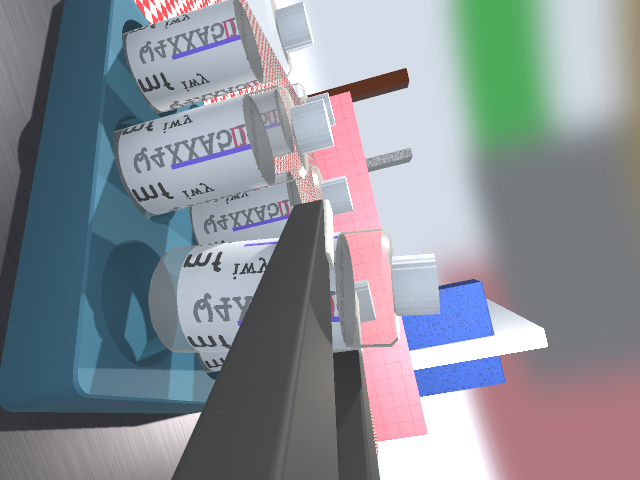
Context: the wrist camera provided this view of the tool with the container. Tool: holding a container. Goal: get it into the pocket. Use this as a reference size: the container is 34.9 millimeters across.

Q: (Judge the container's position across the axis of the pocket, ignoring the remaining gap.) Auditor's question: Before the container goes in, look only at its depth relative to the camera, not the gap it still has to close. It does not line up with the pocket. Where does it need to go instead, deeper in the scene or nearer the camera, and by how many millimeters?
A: Nearer the camera, 1.5 mm
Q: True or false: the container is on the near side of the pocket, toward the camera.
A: False
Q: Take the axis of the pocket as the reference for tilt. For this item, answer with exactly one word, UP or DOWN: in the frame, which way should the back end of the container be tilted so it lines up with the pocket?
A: UP
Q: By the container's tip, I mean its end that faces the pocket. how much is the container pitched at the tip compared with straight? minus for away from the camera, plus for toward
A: -5°
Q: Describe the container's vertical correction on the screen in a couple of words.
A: Move it up
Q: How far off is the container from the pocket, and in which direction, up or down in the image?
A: 1.5 mm down
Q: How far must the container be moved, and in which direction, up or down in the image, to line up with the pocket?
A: 1.5 mm up
